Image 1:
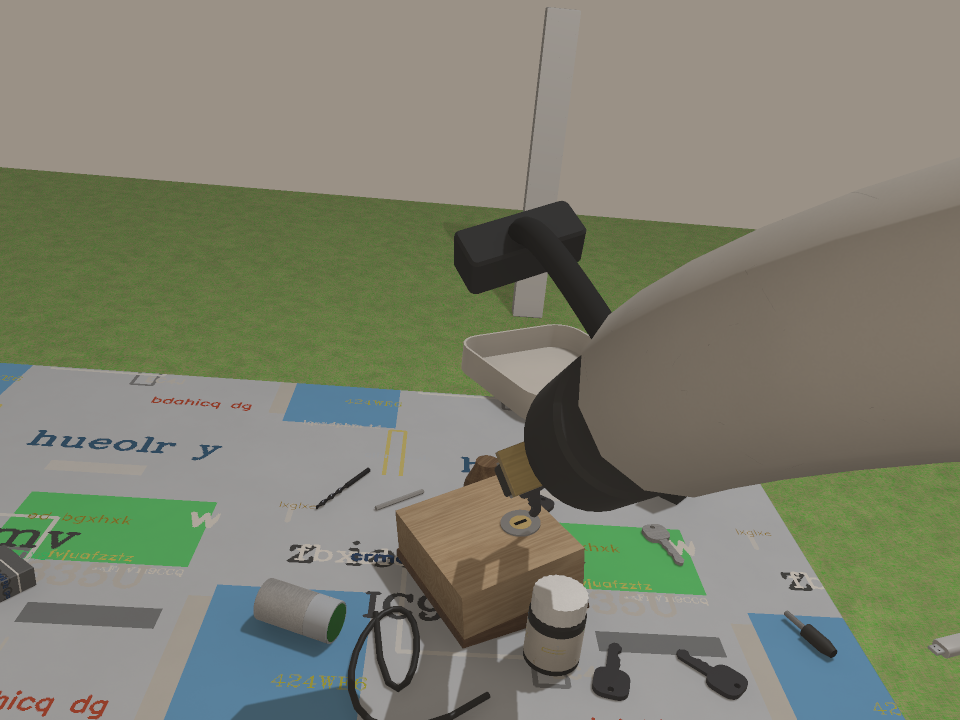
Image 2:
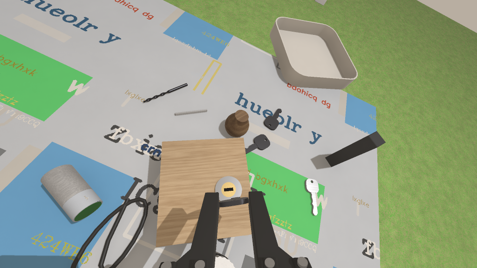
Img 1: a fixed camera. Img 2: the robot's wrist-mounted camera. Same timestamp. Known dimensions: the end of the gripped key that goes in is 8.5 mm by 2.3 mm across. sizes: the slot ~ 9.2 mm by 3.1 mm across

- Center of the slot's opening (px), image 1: x=520, y=522
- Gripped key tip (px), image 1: x=535, y=515
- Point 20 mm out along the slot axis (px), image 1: x=520, y=497
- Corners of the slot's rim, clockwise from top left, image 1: x=513, y=523, x=525, y=518, x=527, y=521, x=515, y=525
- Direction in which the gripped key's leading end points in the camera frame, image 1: [0.10, 0.75, 0.66]
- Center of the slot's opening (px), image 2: x=228, y=189
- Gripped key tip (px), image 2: x=235, y=198
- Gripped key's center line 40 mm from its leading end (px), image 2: x=233, y=202
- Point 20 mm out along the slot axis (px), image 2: x=230, y=185
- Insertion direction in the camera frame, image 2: [-0.13, 0.44, 0.89]
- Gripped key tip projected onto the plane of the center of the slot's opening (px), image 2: x=234, y=200
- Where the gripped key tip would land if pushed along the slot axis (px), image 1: x=535, y=528
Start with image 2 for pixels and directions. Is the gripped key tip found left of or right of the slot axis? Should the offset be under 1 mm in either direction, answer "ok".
Right
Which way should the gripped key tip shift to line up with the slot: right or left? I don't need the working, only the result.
Left
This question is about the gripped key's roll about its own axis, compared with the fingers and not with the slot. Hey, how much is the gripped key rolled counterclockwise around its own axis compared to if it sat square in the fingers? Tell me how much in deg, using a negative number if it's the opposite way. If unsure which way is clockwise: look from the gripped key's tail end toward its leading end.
6.9
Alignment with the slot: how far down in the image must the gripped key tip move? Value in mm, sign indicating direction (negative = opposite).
-9.9
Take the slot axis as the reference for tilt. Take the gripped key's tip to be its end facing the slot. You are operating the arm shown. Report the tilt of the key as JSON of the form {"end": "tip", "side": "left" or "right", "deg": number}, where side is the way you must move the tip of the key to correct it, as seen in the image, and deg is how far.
{"end": "tip", "side": "left", "deg": 8.8}
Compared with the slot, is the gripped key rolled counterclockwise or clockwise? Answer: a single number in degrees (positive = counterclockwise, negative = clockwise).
2.3
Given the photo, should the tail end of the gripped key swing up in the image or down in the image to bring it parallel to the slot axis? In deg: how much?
Up, 11.4°
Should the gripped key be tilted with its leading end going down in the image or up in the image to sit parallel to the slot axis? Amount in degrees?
Down, 11.4°
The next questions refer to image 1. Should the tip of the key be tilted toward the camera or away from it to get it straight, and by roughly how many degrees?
Toward the camera, 14.1°
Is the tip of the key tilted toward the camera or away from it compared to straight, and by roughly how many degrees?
Away from the camera, 14.1°
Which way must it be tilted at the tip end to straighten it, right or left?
left
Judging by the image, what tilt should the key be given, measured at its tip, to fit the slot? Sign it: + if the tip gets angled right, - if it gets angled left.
-3.1°
